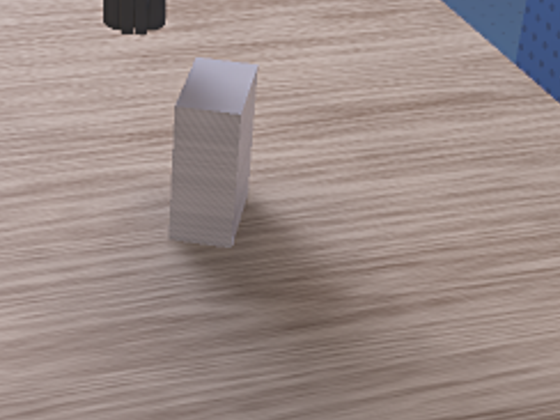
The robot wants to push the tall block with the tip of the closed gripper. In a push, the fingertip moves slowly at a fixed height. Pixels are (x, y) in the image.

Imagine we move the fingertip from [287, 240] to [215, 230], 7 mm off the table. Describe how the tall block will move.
It slides, and turns clockwise by about 35° (seen from above).
